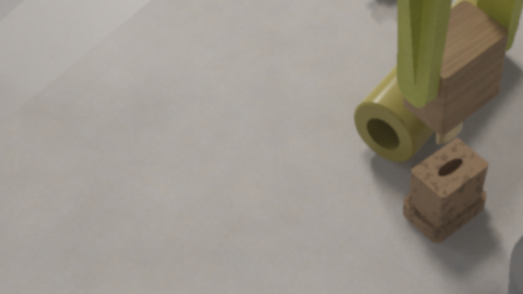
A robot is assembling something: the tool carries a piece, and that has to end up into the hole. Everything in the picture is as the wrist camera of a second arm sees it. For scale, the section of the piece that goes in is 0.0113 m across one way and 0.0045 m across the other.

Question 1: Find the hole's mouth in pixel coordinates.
(450, 167)
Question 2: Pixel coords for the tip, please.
(449, 134)
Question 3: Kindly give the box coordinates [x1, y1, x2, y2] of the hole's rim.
[437, 158, 462, 176]
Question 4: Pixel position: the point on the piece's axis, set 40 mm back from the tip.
(455, 39)
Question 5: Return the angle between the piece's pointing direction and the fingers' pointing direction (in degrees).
6°
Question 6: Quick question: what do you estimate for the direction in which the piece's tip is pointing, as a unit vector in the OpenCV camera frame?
[0.04, 0.45, 0.89]
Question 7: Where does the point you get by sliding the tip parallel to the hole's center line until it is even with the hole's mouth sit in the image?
(443, 174)
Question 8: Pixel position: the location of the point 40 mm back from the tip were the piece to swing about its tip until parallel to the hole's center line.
(463, 34)
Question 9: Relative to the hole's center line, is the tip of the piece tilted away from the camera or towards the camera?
Away
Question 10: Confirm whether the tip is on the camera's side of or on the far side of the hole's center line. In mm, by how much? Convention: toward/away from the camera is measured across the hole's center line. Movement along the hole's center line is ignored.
Camera's side, 3.7 mm
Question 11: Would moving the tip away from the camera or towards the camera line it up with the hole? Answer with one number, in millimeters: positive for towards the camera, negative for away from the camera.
-3.7
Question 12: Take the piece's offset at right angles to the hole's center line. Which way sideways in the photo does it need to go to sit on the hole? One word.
right
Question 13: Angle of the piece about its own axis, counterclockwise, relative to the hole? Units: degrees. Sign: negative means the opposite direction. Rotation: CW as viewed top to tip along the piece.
0
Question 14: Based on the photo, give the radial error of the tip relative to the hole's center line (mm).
4.3 mm
